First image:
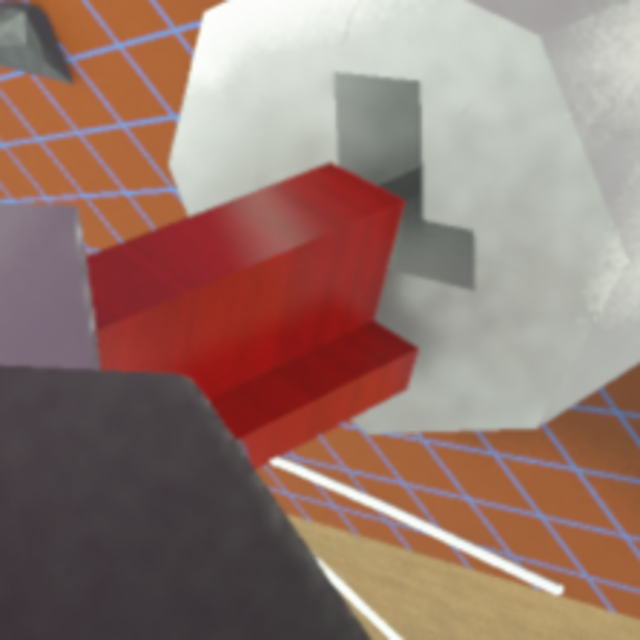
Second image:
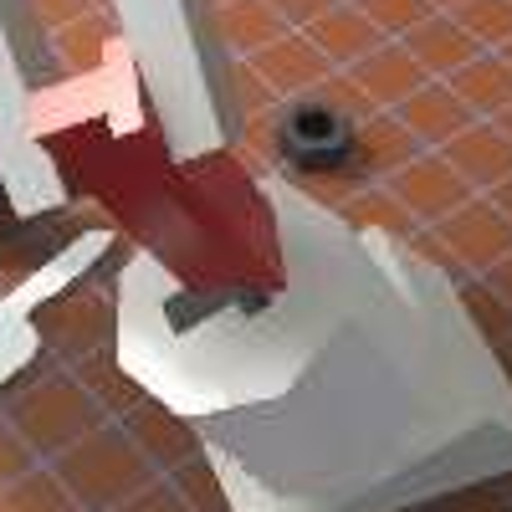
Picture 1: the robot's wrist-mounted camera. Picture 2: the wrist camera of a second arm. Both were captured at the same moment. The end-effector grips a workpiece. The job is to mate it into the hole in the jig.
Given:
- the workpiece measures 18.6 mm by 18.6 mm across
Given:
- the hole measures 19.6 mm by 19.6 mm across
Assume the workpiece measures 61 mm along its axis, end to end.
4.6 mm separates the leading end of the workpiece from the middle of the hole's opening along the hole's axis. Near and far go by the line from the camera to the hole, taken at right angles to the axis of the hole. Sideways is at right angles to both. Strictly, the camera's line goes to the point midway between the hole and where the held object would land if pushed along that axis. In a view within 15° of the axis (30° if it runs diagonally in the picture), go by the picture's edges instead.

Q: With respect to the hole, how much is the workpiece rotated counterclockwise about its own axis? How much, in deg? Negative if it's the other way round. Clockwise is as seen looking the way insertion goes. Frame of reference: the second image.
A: -16
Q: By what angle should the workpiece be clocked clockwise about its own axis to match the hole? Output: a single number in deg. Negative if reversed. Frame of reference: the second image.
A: -16
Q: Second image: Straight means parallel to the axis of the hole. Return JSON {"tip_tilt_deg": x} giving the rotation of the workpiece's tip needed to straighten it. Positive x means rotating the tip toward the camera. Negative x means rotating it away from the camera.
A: {"tip_tilt_deg": 2}
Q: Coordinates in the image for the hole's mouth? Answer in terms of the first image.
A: (379, 174)
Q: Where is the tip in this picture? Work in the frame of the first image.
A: (347, 262)
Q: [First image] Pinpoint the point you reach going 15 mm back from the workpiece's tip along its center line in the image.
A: (236, 312)
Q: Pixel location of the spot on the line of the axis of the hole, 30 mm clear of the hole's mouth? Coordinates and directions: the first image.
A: (152, 272)
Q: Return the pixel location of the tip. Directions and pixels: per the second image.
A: (235, 262)
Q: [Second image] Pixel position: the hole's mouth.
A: (210, 293)
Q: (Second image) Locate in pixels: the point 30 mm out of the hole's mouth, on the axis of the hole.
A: (139, 218)
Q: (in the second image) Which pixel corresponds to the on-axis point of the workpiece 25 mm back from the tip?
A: (179, 201)
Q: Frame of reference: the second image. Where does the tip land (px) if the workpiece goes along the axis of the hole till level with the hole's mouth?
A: (245, 273)
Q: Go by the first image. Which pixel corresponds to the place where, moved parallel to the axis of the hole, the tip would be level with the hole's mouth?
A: (378, 248)
